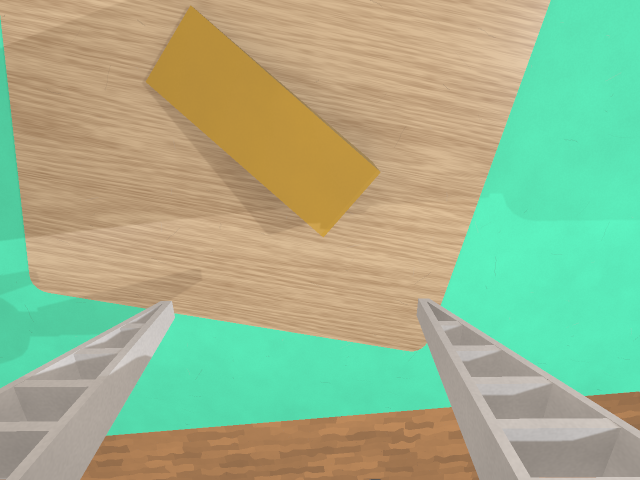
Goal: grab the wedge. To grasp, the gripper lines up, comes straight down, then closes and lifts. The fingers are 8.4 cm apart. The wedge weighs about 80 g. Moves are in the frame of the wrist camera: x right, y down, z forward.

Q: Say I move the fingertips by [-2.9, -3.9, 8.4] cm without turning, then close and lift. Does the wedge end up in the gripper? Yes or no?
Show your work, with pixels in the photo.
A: Open fingertips: [182, 214] and [328, 212]
Their height above the table: 0.7 cm
Way in: a finger hits the wedge at [329, 224].
Answer: No
